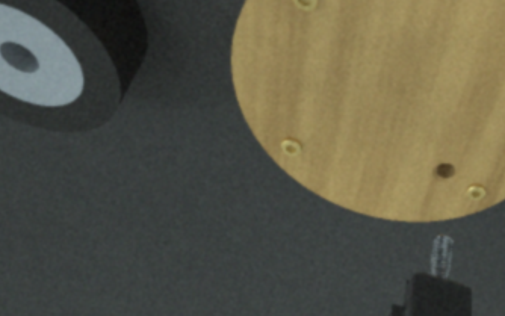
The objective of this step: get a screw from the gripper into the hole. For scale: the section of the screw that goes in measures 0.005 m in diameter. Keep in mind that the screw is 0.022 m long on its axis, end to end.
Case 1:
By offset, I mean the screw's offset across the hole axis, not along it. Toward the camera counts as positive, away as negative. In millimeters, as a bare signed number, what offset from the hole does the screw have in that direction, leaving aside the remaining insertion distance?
-1

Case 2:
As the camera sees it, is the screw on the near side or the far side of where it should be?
the far side

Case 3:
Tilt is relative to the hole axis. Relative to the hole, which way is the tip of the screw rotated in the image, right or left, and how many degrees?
Right, 5 degrees

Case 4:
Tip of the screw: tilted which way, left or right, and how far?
5° to the right

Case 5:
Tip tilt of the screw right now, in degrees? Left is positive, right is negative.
-5°
